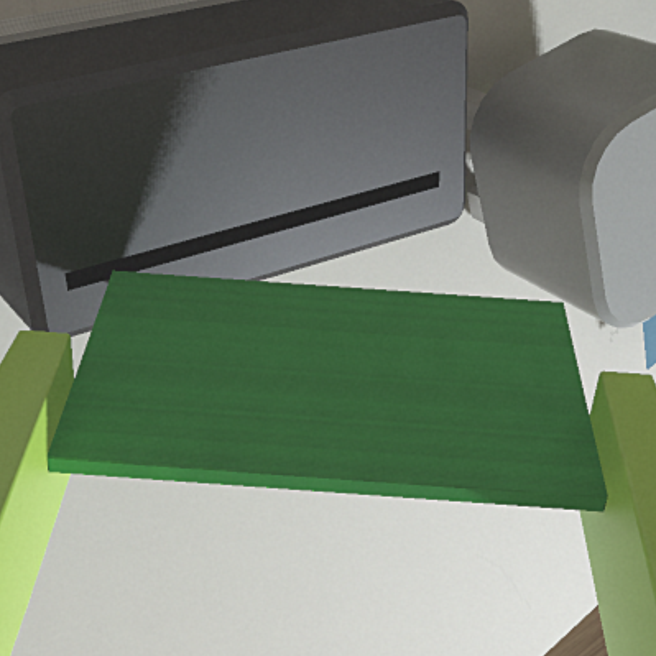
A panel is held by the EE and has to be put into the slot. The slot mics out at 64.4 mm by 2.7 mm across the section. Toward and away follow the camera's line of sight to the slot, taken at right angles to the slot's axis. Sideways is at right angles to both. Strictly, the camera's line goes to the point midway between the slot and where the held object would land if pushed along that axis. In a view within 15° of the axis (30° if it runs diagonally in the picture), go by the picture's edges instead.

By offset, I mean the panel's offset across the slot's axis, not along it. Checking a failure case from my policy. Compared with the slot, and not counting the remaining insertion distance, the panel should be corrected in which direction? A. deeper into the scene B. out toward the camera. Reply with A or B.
B

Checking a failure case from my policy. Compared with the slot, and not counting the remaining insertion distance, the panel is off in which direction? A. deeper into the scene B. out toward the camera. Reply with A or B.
A

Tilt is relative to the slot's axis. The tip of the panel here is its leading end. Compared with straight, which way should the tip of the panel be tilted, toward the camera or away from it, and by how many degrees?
Toward the camera, 23°

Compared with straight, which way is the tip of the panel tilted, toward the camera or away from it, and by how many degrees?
Away from the camera, 23°

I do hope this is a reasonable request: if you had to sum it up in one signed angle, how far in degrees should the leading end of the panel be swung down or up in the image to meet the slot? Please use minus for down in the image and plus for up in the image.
-27°

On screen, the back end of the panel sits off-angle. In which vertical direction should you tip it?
Up

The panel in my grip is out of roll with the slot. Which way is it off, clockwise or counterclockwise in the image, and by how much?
Clockwise, by 4°.

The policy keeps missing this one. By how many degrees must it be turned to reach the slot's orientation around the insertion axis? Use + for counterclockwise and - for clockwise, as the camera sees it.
4°

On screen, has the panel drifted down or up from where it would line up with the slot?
Down
